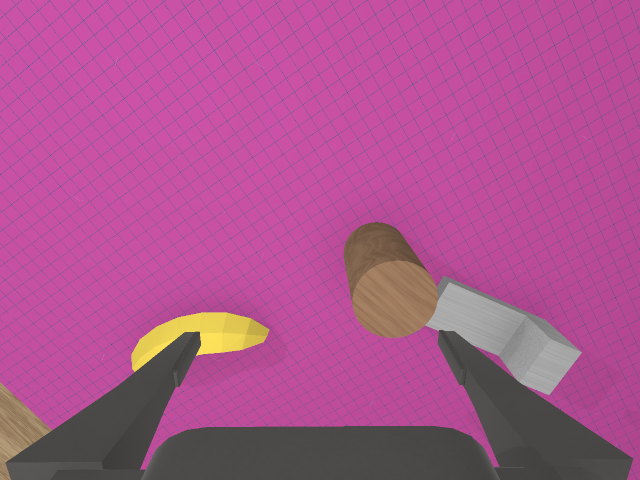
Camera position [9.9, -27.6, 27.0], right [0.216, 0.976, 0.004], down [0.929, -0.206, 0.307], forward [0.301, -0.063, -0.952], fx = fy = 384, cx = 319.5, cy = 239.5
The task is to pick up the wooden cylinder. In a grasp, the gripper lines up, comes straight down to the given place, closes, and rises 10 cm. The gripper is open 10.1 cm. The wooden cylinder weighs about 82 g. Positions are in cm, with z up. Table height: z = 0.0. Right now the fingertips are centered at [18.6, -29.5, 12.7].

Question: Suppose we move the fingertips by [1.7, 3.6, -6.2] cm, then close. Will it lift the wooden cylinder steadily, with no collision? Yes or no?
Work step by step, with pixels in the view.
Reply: Open fingertips: [300, 292] and [472, 291]
Their height above the table: 6.5 cm
Way in: clear.
The fingers overlap it by 1.3 cm from their tips.
Width at the pads: 4.7 cm
Once gripped, the pads press on it head-on.
Weight: about 82 g
Center of mass: [383, 273], 0.1 cm horizontally from the middle of where it's gripped
The pads can hold that.
Answer: Yes
